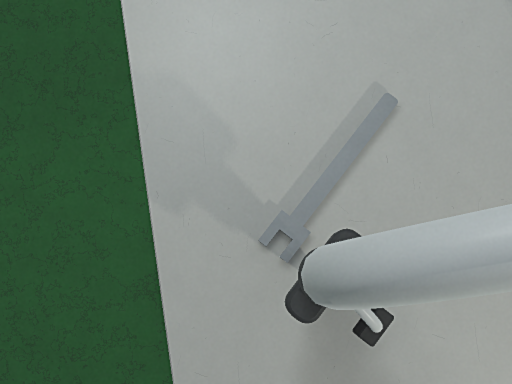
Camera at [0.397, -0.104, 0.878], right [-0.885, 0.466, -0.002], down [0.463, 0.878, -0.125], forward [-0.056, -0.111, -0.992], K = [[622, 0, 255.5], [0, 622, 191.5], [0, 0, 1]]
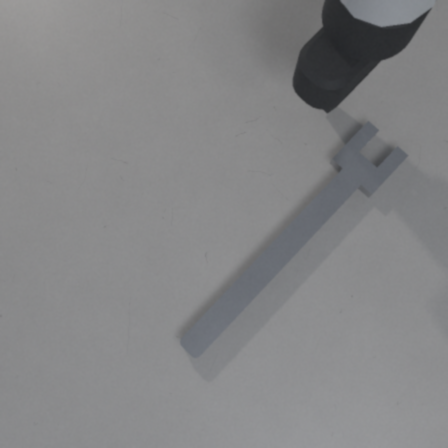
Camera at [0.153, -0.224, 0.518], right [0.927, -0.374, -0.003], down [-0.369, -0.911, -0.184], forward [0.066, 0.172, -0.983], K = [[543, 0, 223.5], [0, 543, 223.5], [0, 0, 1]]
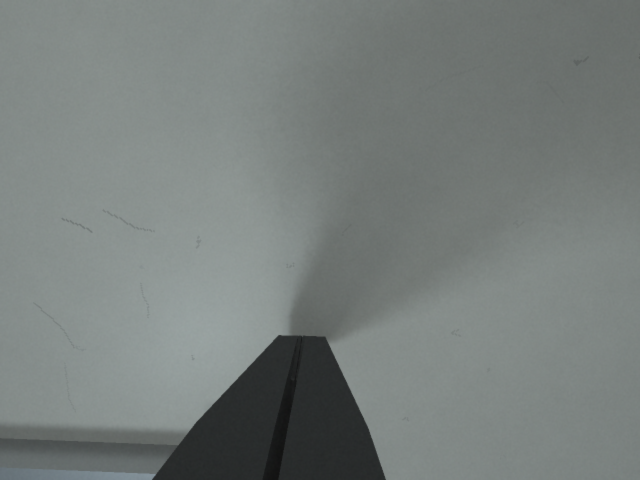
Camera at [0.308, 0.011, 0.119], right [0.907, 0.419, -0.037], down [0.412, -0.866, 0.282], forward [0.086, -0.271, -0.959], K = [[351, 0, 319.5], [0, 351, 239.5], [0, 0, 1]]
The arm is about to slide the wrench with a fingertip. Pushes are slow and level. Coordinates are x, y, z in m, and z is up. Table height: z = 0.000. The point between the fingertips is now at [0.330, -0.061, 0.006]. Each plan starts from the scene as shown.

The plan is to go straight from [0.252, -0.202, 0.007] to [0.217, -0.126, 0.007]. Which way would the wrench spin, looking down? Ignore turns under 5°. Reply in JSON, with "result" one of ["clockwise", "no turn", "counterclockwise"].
{"result": "clockwise"}

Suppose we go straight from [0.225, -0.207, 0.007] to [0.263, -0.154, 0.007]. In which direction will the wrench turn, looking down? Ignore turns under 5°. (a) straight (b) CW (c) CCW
a

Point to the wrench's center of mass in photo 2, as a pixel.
[299, 232]

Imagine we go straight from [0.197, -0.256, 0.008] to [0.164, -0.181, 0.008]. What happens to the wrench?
It slides, and turns clockwise by about 15° (seen from above).

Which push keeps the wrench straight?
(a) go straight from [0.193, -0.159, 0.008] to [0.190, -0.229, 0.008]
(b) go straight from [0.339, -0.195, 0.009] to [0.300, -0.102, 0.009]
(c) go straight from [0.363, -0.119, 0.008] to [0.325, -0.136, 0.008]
(c)

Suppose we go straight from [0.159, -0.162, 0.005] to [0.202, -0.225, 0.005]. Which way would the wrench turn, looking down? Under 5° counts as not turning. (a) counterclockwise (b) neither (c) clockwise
a

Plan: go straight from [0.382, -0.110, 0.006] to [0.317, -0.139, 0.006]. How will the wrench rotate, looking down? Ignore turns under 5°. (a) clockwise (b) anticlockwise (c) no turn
c

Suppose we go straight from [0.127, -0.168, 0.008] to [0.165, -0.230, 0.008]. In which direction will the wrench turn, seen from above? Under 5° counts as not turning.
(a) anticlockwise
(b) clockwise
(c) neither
a

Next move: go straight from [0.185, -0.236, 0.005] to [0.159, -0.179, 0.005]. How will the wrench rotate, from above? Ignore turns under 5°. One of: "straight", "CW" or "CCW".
CW

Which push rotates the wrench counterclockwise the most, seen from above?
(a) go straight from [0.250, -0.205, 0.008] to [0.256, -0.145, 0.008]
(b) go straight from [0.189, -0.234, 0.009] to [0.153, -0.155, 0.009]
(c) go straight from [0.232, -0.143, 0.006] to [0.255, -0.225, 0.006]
(c)

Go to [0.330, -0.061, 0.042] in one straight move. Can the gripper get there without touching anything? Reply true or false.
true
